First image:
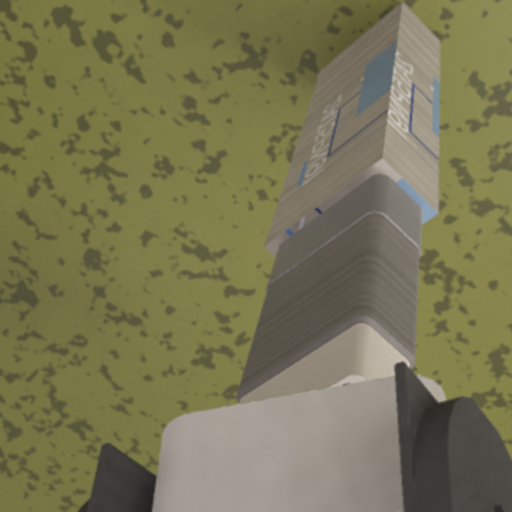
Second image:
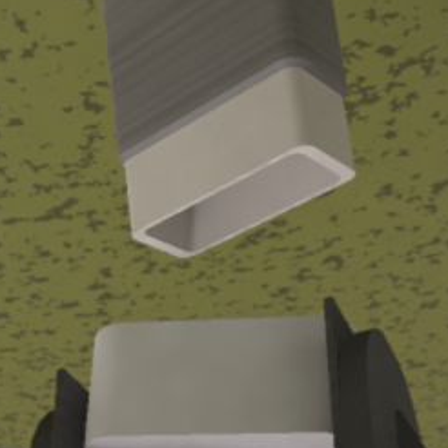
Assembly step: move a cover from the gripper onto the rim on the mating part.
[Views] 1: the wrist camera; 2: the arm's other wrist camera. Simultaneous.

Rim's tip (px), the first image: (312, 437)
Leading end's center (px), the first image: (309, 436)
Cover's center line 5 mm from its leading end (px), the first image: (311, 485)
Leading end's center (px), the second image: (228, 349)
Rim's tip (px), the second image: (239, 206)
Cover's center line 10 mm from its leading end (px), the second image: (224, 436)
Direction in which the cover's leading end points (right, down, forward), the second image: [0.06, -0.93, 0.37]
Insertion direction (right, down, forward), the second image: [-0.11, -0.96, 0.26]
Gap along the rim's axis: 10 mm
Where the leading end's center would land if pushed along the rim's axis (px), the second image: (217, 261)
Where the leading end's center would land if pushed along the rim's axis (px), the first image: (323, 360)
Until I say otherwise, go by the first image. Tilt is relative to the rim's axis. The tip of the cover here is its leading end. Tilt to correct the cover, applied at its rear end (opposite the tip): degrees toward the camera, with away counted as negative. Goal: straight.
5°
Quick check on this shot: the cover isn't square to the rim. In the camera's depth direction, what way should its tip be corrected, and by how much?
Away from the camera, 5°
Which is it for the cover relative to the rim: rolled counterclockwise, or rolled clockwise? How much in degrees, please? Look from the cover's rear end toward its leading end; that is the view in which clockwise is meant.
31° clockwise
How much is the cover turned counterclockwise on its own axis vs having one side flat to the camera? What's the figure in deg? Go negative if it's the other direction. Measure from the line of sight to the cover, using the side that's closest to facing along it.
+13
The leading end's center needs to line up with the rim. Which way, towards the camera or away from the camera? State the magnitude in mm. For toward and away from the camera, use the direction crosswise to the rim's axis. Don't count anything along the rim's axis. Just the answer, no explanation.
12 mm away
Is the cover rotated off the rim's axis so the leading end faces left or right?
Left
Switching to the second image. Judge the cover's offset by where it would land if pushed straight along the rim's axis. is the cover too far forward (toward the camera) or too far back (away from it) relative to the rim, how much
too far back, 12 mm
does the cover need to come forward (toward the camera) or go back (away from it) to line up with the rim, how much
forward, 12 mm
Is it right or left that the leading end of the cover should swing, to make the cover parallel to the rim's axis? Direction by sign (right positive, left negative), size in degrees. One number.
-9
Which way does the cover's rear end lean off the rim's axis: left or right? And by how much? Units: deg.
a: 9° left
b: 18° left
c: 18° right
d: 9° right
a
